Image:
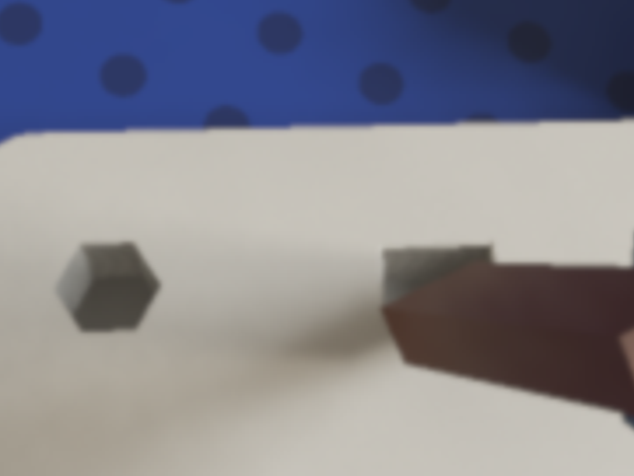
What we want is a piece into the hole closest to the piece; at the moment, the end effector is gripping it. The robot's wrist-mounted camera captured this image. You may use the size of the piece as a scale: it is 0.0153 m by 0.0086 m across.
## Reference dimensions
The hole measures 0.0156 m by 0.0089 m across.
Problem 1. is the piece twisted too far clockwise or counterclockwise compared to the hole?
counterclockwise

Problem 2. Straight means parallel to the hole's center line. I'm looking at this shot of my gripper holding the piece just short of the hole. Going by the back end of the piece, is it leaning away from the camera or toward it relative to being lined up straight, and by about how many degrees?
Toward the camera, 11°

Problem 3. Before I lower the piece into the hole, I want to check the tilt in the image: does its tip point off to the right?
No

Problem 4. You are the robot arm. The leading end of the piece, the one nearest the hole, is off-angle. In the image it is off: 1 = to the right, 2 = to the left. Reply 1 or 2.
2

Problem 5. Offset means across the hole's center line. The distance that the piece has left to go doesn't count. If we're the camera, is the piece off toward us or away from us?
toward us
